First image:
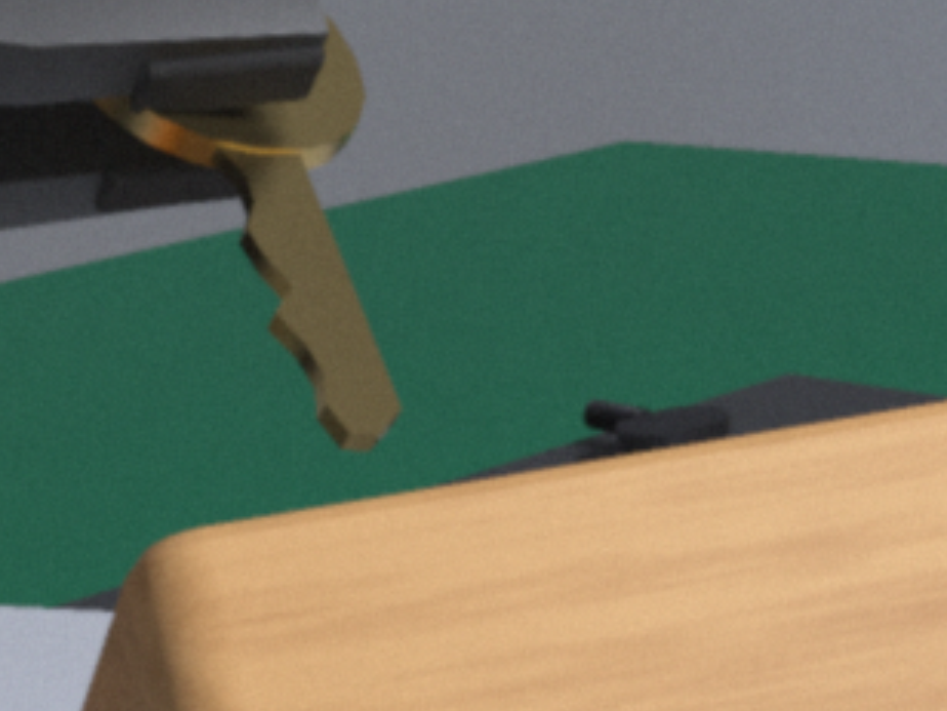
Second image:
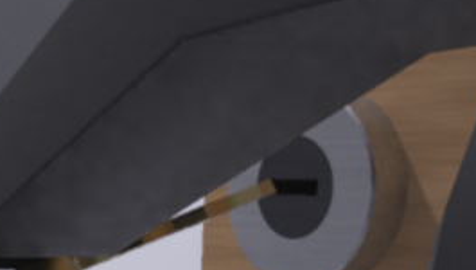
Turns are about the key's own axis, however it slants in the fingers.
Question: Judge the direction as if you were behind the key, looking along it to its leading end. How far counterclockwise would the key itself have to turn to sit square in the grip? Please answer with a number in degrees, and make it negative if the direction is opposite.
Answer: -15.0
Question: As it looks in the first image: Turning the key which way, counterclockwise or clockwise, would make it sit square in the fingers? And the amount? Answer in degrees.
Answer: 15.0° counterclockwise
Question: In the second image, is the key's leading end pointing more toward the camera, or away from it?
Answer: Away
